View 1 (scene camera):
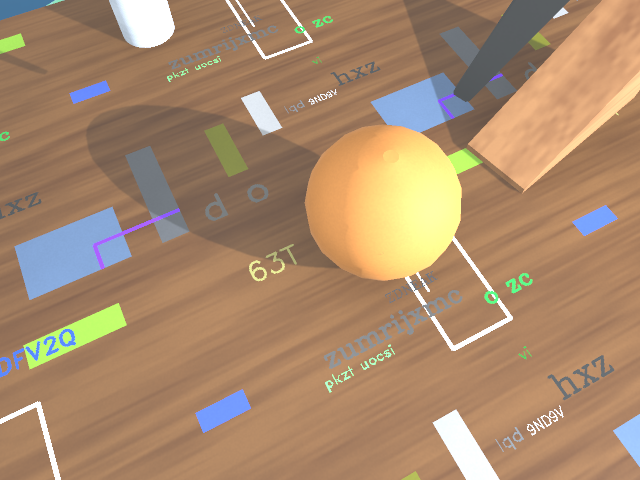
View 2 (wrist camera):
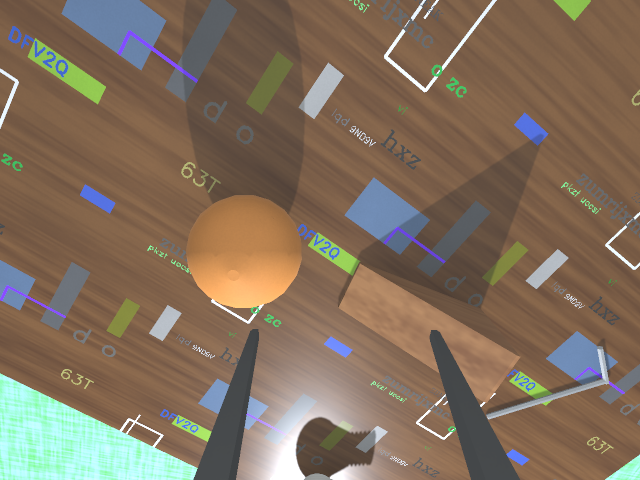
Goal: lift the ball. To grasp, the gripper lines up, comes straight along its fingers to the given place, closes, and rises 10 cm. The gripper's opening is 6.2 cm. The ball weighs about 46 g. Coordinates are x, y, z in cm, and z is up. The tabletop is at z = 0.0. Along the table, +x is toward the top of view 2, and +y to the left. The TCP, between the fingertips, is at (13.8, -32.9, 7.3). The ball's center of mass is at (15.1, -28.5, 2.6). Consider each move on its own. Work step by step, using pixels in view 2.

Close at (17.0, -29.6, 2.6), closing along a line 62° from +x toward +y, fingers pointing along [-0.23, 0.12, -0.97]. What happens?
Open fingertips: (203, 179) and (326, 241)
Their height above the table: 2.6 cm
Way in: clear.
The fingers overlap it by 1.3 cm from their tips.
They meet a corner or a slope.
That's too steep for friction to hold.
Answer: It slips out as the fingers close.

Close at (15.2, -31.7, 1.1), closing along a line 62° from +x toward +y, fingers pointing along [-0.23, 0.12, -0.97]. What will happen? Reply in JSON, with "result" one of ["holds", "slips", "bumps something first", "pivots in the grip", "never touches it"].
Open fingertips: (258, 211) and (365, 265)
Their height above the table: 1.1 cm
Way in: a finger hits the ball at (253, 217).
Answer: {"result": "bumps something first"}

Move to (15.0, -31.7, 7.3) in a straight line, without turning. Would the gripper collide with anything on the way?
Path of the gripper's tip: (344, 333) to (311, 303)
Height above the table: 7.3 cm to 7.3 cm
Nothing is in the way.
Answer: No

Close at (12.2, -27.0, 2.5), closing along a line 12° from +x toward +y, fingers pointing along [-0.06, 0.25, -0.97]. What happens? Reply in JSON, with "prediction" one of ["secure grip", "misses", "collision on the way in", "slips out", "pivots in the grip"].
Open fingertips: (200, 246) and (238, 353)
Their height above the table: 2.5 cm
Way in: a finger hits the ball at (200, 262).
Answer: {"prediction": "collision on the way in"}

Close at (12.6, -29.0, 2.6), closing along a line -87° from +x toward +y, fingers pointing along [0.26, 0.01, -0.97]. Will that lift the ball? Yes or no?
Open fingertips: (196, 301) and (320, 295)
Their height above the table: 2.6 cm
Way in: clear.
The fingers overlap it by 0.8 cm from their tips.
They only catch its edge, so the first finger pushes it aside.
Answer: No
